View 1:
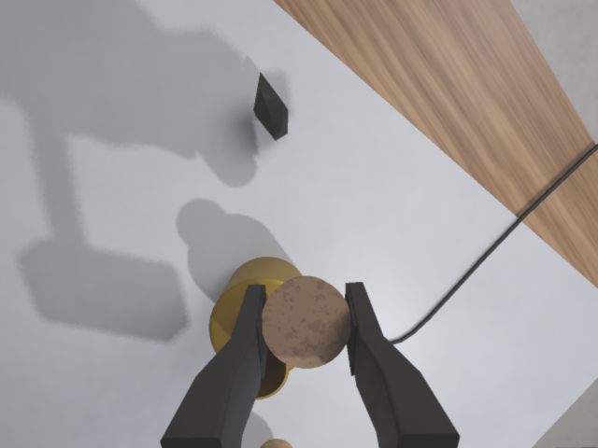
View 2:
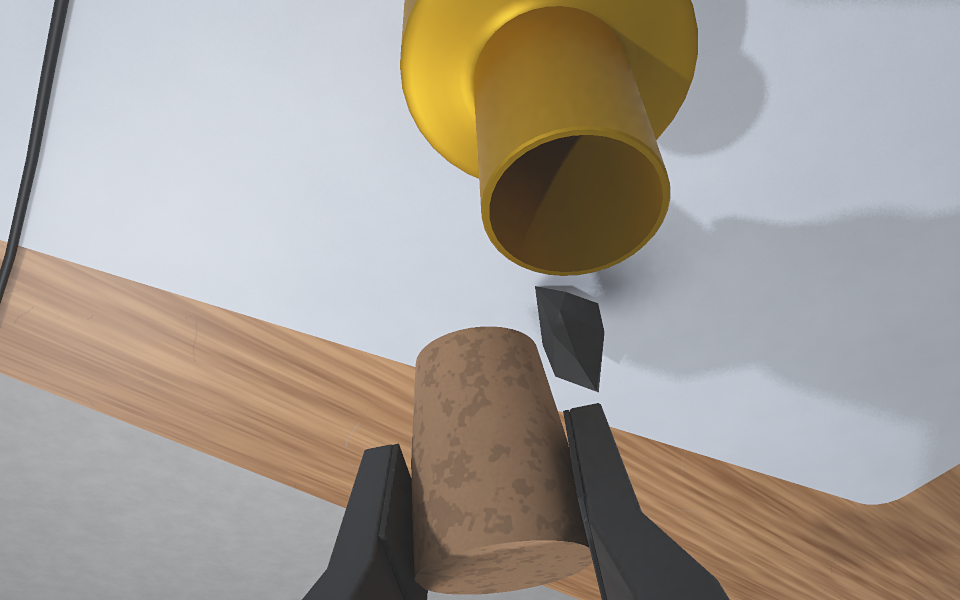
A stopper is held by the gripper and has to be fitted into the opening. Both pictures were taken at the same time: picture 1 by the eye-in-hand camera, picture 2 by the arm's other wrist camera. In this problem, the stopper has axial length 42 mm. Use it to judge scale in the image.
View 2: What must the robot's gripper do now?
Tilt the stopper's tail end 3.5 deg left and 11.1 deg toward the camera, pivoting on its leading end. Shift the stopper 21 mm right and 34 mm toward the camera. Then slide it straight in.
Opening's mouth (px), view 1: x=255, y=368
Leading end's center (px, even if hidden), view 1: x=305, y=305
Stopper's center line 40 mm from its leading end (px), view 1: x=306, y=321
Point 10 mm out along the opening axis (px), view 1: x=253, y=380
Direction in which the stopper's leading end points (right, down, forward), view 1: [0.01, 0.08, 1.00]
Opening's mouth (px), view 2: x=575, y=208
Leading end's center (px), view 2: x=477, y=359
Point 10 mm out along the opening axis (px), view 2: x=583, y=247
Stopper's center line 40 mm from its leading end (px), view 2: x=504, y=560
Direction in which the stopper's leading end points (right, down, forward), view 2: [-0.12, -0.82, 0.56]
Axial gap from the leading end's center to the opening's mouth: 3 mm
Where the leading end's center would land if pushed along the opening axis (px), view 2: x=476, y=349
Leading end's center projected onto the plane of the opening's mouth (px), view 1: x=305, y=303
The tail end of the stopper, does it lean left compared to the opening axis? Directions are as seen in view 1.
Yes
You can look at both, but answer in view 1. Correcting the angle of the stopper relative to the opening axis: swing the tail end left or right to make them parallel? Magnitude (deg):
Right, 3.2 deg
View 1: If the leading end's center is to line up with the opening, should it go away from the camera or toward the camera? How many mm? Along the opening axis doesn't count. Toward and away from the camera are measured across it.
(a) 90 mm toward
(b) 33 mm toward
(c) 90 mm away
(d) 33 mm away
d
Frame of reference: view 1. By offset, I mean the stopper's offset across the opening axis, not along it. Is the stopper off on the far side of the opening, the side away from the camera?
No
